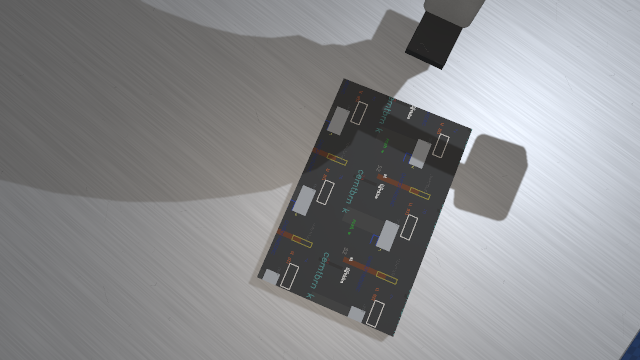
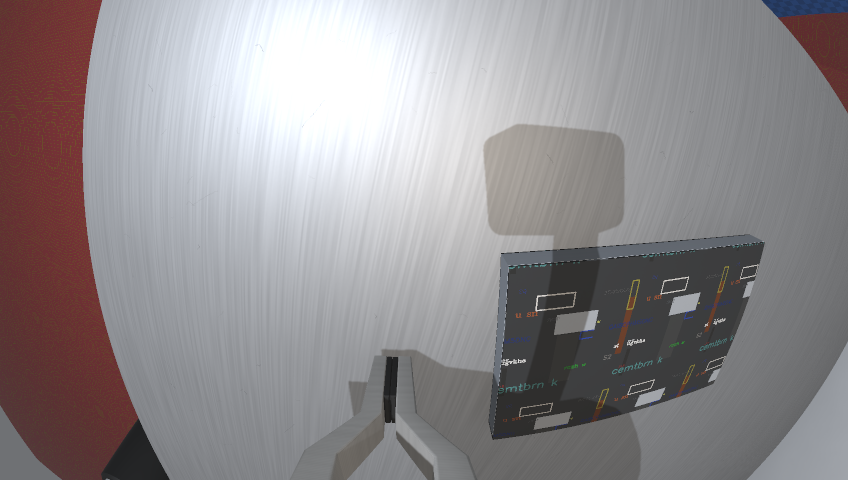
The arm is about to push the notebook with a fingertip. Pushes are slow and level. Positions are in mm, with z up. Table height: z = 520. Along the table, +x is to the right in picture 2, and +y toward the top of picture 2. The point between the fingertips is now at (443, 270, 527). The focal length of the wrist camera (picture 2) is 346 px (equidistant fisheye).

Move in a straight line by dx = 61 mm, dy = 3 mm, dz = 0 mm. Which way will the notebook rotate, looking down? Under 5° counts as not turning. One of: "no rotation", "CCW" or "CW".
no rotation
